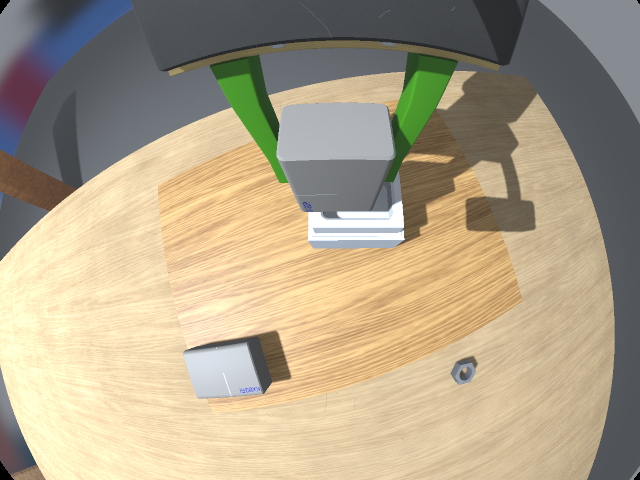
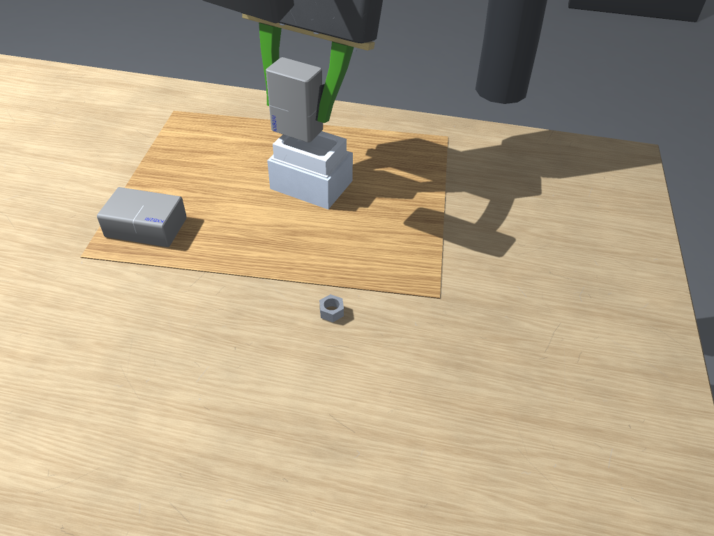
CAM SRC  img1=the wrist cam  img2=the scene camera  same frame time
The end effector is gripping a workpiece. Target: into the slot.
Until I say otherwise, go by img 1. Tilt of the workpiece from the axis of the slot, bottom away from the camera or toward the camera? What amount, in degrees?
0 degrees
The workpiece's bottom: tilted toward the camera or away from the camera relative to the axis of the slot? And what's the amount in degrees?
0 degrees
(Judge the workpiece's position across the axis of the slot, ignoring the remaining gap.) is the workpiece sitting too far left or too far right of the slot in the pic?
too far left
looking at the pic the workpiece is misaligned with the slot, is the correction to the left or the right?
to the right
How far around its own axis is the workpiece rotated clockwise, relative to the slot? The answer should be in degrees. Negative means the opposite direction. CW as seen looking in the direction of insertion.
0
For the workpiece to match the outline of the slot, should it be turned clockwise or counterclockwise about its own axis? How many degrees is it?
0 degrees
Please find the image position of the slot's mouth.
[357, 195]
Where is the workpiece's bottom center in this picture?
[336, 190]
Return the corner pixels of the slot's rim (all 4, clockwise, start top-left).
[323, 175], [390, 176], [393, 217], [322, 217]
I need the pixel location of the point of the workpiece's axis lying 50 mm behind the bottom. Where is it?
[335, 146]
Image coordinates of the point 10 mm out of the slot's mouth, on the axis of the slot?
[359, 189]
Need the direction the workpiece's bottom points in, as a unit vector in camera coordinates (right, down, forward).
[0.05, 0.20, 0.98]
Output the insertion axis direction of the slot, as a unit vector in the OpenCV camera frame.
[0.05, 0.20, 0.98]
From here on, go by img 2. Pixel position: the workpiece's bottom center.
[297, 130]
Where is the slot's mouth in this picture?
[309, 141]
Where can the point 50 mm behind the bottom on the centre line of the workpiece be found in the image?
[294, 82]
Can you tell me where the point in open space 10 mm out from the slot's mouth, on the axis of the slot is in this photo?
[309, 132]
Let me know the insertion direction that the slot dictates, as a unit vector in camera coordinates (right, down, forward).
[-0.02, 0.69, 0.72]
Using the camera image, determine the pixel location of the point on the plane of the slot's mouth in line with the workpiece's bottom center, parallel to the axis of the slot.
[297, 137]
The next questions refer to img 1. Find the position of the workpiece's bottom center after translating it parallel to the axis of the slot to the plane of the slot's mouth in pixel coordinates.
[336, 195]
